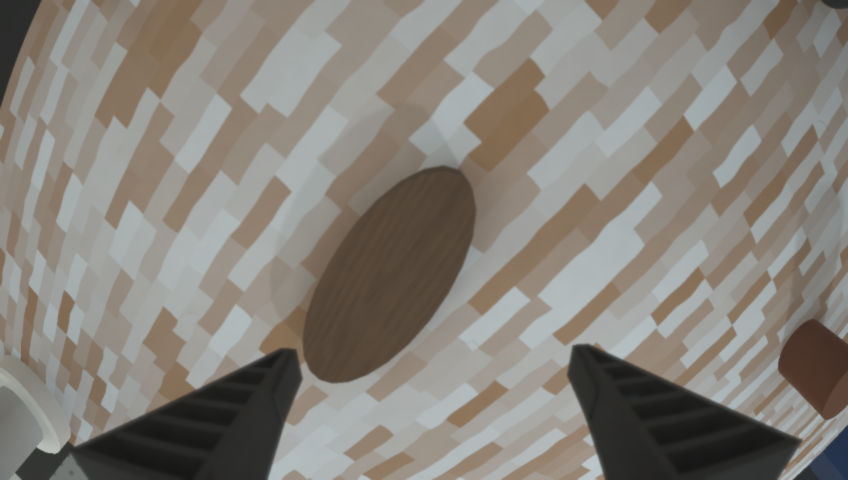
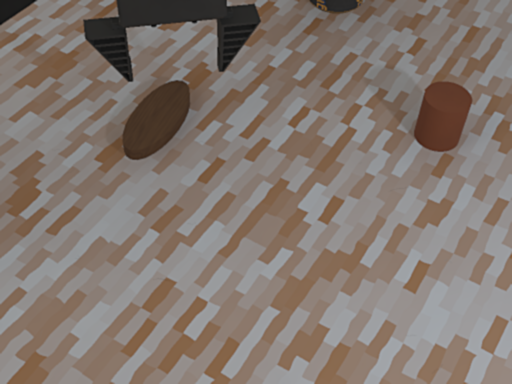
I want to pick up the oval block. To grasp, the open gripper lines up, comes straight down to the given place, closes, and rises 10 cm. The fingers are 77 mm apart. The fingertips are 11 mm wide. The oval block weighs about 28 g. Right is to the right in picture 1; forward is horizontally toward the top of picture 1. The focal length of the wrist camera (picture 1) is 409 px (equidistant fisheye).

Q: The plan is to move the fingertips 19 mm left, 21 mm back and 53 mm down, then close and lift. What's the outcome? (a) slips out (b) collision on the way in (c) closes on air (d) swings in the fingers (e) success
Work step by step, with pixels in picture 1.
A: Open fingertips: (298, 327) and (480, 327)
Their height above the table: 6 mm
Way in: clear.
The fingers overlap it by 6 mm from their tips.
Width at the pads: 47 mm
Once gripped, the pads press on it about 15° from head-on.
Weight: about 28 g
Center of mass: (382, 284), 23 mm horizontally from the middle of where it's gripped
The pads can hold that.
Answer: e

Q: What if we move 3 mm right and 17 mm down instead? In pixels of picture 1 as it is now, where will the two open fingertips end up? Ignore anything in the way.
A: (323, 332) and (563, 328)

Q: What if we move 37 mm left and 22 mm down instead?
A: (219, 317) and (437, 322)
